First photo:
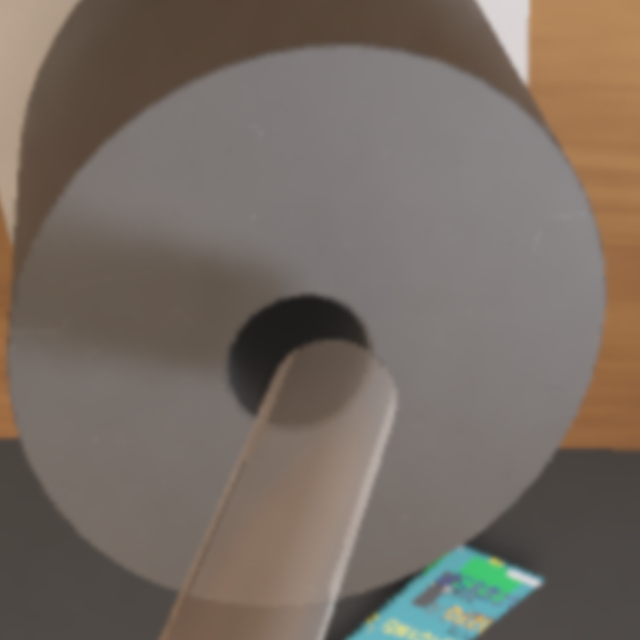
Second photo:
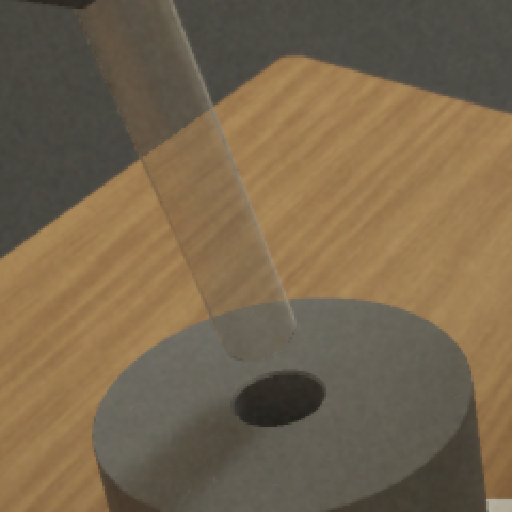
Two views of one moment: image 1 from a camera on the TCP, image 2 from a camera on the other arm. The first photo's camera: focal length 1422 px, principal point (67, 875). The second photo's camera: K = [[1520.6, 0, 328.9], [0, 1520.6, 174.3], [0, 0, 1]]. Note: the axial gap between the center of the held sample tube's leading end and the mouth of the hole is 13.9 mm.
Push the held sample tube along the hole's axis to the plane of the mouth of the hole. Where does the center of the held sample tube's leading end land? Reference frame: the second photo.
(269, 388)
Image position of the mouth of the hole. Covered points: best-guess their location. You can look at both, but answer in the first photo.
(298, 365)
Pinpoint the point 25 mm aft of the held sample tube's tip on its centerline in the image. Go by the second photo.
(226, 254)
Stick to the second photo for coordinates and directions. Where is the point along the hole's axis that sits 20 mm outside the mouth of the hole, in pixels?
(263, 318)
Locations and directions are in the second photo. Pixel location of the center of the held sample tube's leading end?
(259, 334)
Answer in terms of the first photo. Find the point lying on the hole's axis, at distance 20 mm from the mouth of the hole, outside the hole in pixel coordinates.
(315, 443)
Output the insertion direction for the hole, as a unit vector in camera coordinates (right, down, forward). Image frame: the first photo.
[0.00, -0.74, 0.67]
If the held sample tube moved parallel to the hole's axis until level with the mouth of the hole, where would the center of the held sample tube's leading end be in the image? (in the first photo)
(321, 343)
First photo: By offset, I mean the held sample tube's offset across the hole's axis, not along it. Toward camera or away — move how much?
2 mm away from the camera.
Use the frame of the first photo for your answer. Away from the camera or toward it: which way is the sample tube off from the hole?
toward
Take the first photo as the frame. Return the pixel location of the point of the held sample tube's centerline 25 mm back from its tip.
(294, 501)
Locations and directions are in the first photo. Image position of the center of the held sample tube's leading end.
(334, 396)
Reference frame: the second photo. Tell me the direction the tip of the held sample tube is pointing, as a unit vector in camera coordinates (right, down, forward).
[0.23, 0.71, 0.66]
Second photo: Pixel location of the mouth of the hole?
(278, 397)
